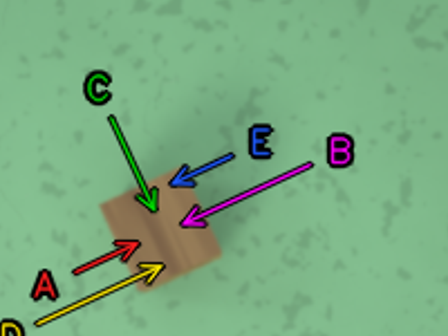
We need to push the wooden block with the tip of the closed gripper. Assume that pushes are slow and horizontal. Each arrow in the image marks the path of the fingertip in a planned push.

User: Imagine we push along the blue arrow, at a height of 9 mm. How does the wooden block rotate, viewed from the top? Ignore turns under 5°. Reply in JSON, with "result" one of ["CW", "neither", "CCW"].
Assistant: {"result": "CCW"}
